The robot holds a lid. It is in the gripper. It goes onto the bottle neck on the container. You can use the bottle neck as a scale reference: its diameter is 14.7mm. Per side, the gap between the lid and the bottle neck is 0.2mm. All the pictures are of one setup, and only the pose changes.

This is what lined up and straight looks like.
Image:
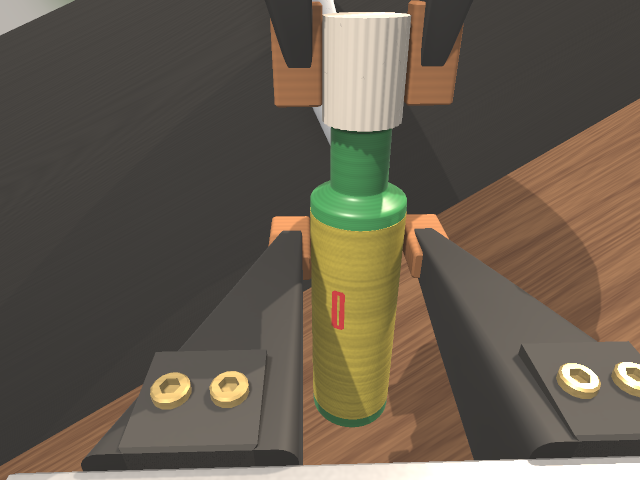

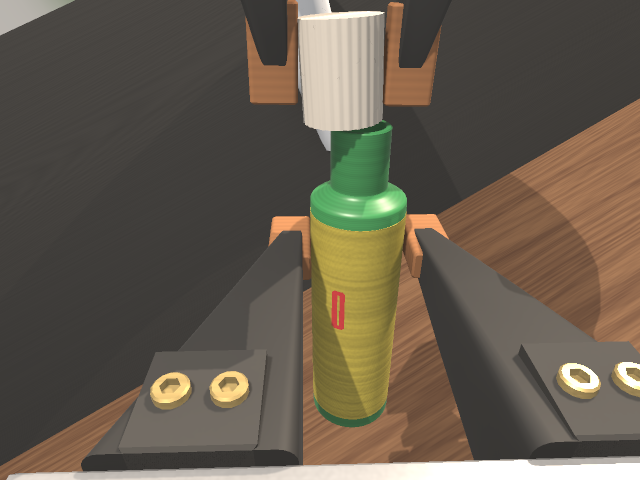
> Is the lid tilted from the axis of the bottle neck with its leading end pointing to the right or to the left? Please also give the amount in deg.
right, 3°
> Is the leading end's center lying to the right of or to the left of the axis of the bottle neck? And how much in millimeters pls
left, 4.5 mm
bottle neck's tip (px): (361, 125)
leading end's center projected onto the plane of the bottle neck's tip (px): (342, 124)
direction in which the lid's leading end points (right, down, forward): [0.05, 0.86, 0.50]

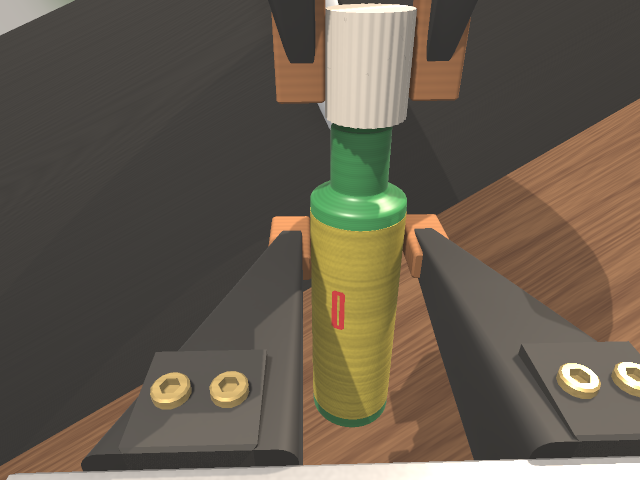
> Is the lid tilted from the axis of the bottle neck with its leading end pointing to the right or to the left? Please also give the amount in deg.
0°
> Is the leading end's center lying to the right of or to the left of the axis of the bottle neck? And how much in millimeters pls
right, 0.8 mm
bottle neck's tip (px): (361, 125)
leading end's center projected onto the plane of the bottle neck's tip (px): (364, 126)
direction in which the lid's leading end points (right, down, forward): [0.01, 0.84, 0.54]

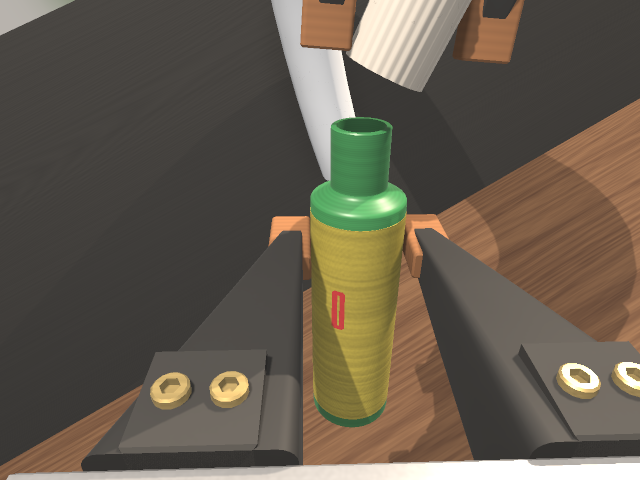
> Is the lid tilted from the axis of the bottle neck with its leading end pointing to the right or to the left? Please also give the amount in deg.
left, 24°
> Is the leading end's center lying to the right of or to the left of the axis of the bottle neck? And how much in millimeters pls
right, 4.5 mm
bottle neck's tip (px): (361, 125)
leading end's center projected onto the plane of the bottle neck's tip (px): (380, 126)
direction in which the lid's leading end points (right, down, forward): [-0.41, 0.79, 0.46]

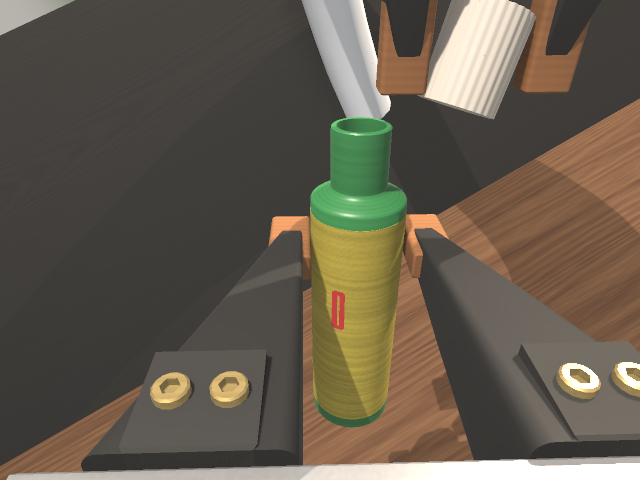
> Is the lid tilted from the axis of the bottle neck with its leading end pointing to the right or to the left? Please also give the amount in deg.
left, 15°
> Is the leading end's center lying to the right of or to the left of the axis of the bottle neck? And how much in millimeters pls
right, 21.6 mm
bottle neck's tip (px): (361, 125)
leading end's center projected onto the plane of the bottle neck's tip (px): (452, 121)
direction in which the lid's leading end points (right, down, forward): [-0.29, 0.90, 0.32]

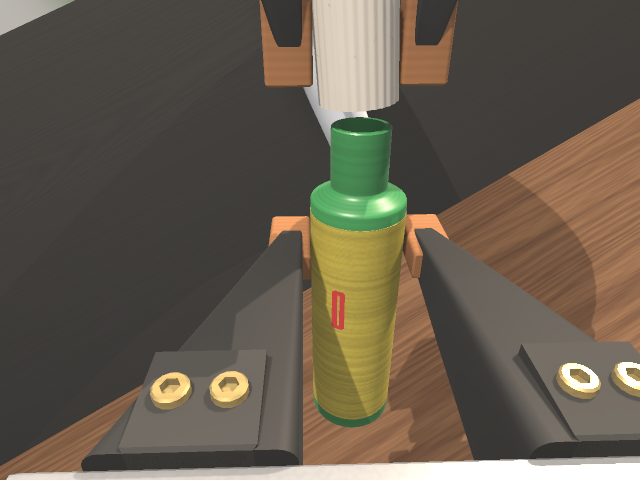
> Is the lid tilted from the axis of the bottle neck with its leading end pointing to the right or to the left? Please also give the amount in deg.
right, 4°
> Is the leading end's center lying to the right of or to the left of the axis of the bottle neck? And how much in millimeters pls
left, 1.0 mm
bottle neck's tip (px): (361, 125)
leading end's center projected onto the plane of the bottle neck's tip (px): (357, 122)
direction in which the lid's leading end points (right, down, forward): [0.08, 0.86, 0.51]

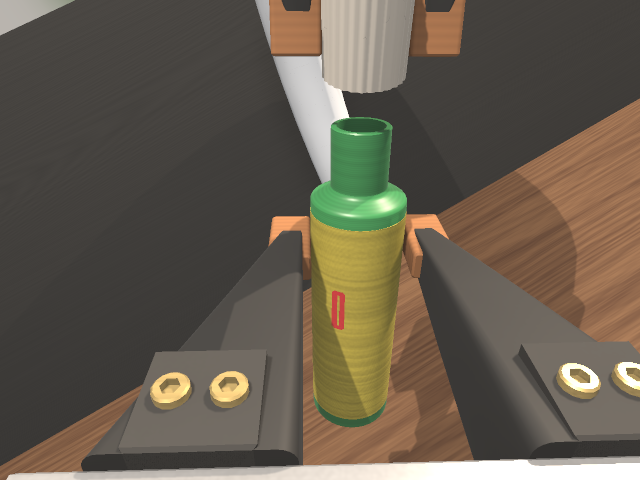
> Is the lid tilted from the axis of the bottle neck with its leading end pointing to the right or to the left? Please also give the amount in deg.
left, 1°
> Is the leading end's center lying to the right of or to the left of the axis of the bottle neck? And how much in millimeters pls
0.0 mm
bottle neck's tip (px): (361, 125)
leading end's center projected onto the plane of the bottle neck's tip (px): (361, 125)
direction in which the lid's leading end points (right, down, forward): [0.02, 0.72, 0.69]

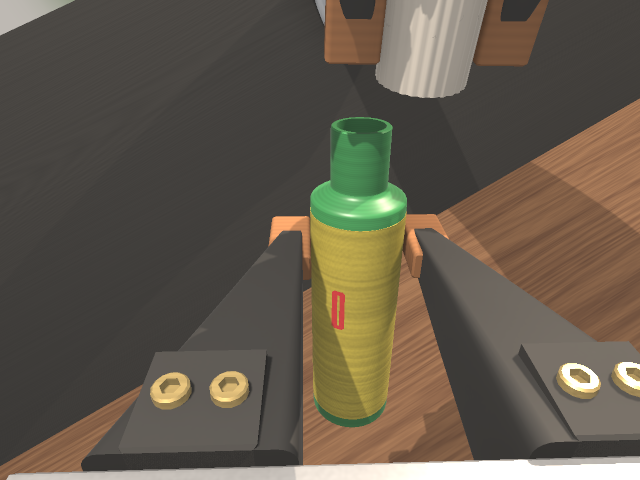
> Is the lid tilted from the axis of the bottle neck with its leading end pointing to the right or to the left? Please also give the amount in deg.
left, 3°
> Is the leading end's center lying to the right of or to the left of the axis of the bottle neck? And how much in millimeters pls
right, 12.2 mm
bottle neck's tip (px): (361, 125)
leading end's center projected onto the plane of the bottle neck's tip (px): (414, 135)
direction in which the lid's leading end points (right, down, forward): [-0.02, 0.74, 0.67]
